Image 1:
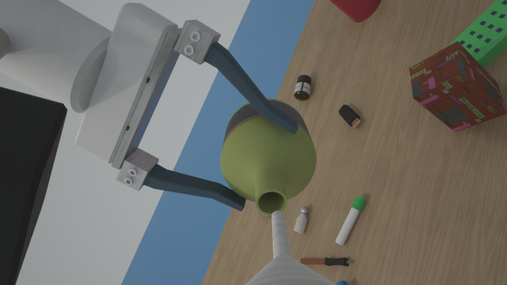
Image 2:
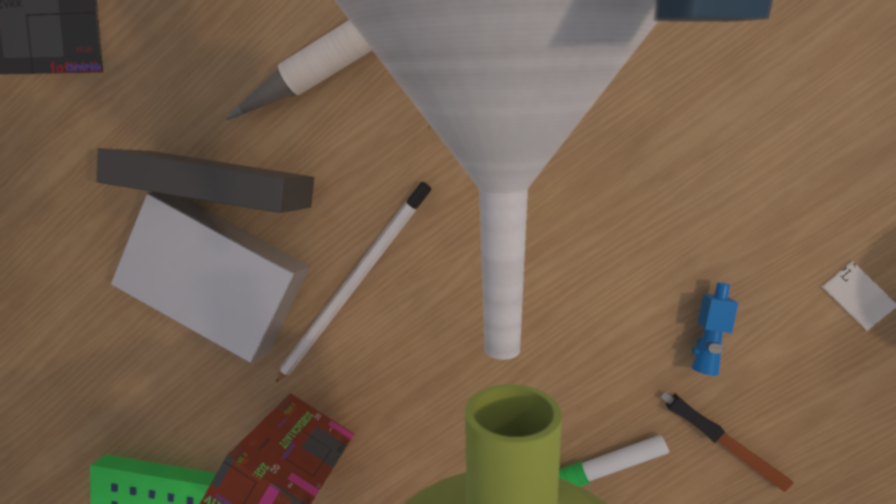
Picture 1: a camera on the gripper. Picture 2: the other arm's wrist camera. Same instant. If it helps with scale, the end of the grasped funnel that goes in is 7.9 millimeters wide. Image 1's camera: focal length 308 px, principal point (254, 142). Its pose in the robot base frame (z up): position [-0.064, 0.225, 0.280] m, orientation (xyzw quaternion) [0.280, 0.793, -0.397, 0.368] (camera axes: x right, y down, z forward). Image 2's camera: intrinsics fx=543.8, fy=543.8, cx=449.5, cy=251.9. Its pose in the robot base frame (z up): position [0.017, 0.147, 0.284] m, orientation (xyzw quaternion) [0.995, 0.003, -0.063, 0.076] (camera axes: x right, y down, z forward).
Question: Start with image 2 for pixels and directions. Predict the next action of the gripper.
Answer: It's lined up and straight, so push it straight in.
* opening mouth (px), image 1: (271, 202)
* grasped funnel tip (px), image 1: (277, 215)
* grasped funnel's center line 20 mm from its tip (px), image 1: (280, 244)
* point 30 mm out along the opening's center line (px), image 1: (274, 242)
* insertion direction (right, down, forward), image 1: [0.00, -0.44, 0.90]
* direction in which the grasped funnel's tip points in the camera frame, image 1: [0.00, -0.44, 0.90]
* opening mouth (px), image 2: (512, 410)
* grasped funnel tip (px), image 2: (502, 350)
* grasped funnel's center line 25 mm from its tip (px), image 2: (503, 216)
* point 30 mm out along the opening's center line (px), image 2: (514, 256)
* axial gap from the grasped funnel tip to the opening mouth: 11.4 mm
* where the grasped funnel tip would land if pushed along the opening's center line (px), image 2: (502, 404)
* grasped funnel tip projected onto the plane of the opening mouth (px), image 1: (276, 202)
